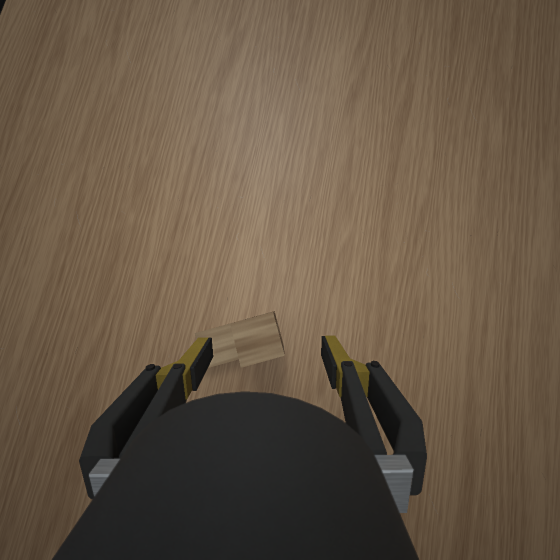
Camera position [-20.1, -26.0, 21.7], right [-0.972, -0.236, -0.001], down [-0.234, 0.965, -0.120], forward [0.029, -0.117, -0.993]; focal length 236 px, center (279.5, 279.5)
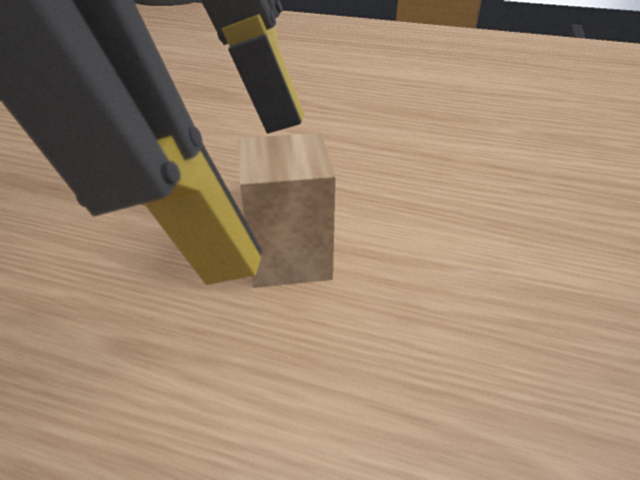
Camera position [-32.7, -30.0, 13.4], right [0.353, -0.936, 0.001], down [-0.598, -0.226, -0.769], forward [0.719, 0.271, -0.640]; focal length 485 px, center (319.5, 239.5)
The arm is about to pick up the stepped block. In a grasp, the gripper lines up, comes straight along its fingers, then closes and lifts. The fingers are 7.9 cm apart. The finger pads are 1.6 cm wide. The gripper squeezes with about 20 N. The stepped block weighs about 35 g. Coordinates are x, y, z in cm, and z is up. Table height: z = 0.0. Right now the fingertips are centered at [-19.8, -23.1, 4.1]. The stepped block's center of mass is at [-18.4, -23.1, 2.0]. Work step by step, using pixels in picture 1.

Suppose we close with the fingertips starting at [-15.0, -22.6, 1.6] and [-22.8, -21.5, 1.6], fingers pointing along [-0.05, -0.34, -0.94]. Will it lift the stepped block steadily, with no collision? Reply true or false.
Open fingertips: [210, 333] and [298, 369]
Their height above the table: 1.6 cm
Way in: clear.
The fingers overlap it by 3.2 cm from their tips.
They meet a corner or a slope.
That's too steep for friction to hold.
Answer: false
